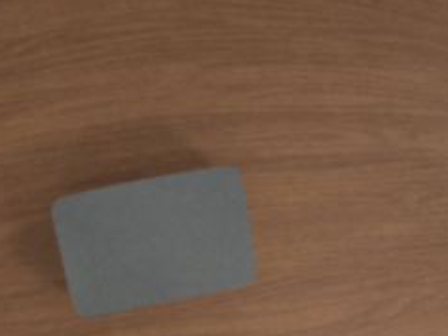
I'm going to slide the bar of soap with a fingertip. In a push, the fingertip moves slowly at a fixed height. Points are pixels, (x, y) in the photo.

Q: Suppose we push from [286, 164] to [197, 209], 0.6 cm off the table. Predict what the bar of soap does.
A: It slides along with almost no turn.
